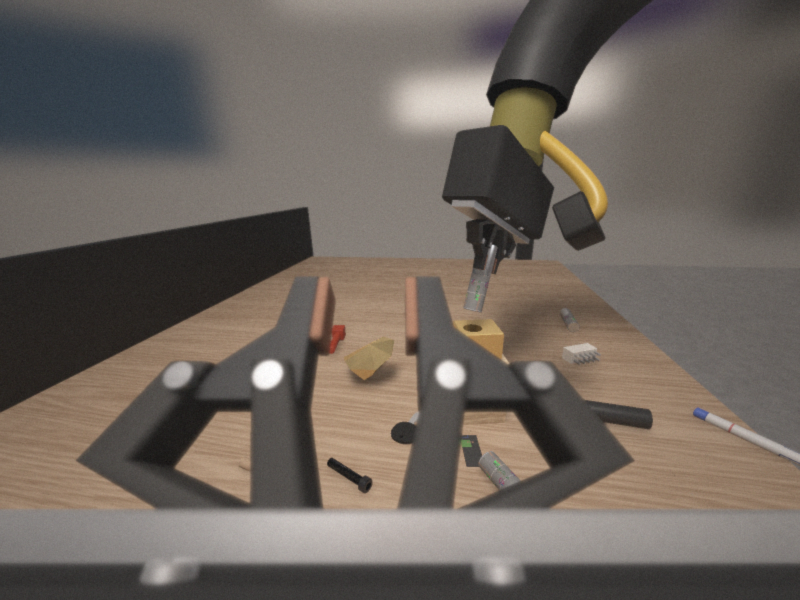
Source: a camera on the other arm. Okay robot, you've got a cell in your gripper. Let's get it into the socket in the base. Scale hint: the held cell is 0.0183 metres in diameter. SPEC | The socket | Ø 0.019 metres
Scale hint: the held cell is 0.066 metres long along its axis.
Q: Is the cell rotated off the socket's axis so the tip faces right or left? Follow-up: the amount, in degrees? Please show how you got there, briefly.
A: Tip at [472, 310]
30 mm back along its center line: [479, 280]
If it were straight, that would be at [473, 281]
The difference has a component of 5.6 px right
At about 1.07 px/mm, that's 5.6 / 1.07 = 5.2 mm
Its top leans asin(5.2 / 30) = 10° that way, so its tip points left
Answer: left, 10°
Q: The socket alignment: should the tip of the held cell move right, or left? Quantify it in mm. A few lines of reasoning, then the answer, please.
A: Tip at [472, 310], socket at [472, 328]
Gap along the axis ≈ 20.0 mm
Pushed straight in, it lands at [471, 328]
Its miss has a component of 1.4 px left
Scale that way ≈ 1.02 px/mm
Offset = 1.4 / 1.02 = 1.4 mm
Answer: right, 1.4 mm
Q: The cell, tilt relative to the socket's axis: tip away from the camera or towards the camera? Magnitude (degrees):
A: towards, 19°
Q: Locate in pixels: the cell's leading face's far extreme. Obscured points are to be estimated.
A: [471, 309]
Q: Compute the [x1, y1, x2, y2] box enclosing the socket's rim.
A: [463, 324, 482, 332]
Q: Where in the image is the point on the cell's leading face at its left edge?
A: [463, 308]
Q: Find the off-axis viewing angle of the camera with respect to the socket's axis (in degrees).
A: 66°
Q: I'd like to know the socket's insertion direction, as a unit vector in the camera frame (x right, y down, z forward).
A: [0.03, 0.94, 0.35]
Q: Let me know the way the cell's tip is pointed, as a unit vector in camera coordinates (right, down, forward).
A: [-0.22, 0.97, 0.07]
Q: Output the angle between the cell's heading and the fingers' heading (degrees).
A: 0°
